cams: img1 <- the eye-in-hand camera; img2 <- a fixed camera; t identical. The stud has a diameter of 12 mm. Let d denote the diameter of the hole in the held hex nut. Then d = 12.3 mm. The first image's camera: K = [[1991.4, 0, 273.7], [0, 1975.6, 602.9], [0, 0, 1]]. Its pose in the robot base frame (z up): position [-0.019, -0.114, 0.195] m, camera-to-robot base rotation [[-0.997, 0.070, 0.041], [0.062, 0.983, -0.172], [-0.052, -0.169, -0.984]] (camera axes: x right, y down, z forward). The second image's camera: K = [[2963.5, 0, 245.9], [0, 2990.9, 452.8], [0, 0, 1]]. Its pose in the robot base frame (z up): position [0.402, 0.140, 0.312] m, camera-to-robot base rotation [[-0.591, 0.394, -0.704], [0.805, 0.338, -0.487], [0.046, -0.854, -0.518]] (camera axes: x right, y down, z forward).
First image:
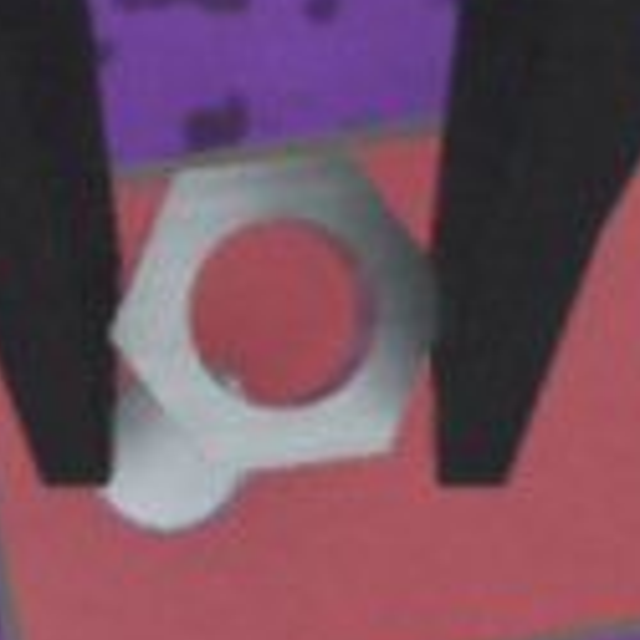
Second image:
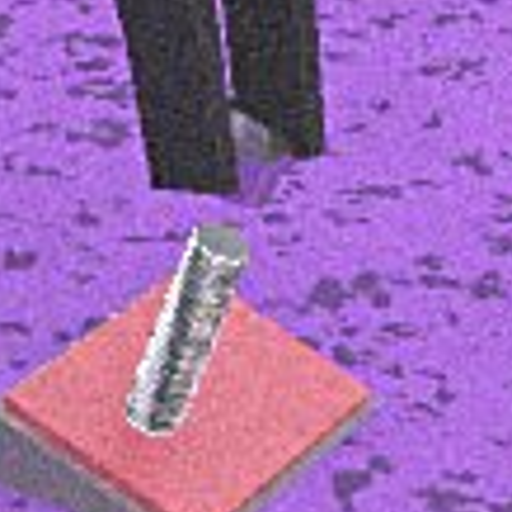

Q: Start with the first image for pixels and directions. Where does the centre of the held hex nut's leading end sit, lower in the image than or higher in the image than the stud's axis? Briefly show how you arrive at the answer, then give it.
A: Leading end at [266, 313], stud at [166, 453]
Gap along the axis ≈ 6.4 mm
Pushed straight on, it lands at [267, 313]
Its miss has a component of 140.2 px up in the image
Scale that way ≈ 13.84 px/mm
Offset = 140.2 / 13.84 = 10.1 mm
So: higher
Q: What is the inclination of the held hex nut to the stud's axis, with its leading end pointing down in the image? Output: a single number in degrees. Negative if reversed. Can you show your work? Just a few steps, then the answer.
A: Leading end at [266, 313]
10 mm back along its center line: [282, 313]
If it were straight, that would be at [265, 313]
The difference has a component of 0.5 px down in the image
At about 15.77 px/mm, that's 0.5 / 15.77 = 0.0 mm
Its back end leans asin(0.0 / 10) = 0° that way
So: 0
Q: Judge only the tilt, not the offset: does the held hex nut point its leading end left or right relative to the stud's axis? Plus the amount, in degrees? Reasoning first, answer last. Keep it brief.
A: Leading end at [266, 313]
10 mm back along its center line: [282, 313]
If it were straight, that would be at [265, 313]
The difference has a component of 17.3 px right
At about 15.72 px/mm, that's 17.3 / 15.72 = 1.1 mm
Its back end leans asin(1.1 / 10) = 6° that way, so its leading end points left
So: left, 6°
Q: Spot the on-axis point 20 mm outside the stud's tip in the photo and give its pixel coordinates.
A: [148, 475]
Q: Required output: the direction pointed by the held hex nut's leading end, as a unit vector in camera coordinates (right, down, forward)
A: [-0.11, -0.15, 0.98]
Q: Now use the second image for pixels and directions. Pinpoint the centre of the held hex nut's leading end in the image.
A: [220, 173]
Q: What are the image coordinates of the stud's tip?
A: [222, 241]
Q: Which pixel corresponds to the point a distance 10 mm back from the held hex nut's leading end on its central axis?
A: [240, 130]
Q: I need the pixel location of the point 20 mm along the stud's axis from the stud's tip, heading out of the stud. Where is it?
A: [255, 158]
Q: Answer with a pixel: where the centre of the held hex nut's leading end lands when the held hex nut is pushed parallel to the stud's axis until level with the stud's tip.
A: [209, 199]
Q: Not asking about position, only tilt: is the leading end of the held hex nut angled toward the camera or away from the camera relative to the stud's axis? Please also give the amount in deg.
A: toward, 5°
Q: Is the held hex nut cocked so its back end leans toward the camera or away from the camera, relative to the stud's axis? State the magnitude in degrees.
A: away, 5°
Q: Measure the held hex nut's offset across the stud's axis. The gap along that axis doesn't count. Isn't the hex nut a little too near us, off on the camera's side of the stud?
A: No
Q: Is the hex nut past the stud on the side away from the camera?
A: Yes
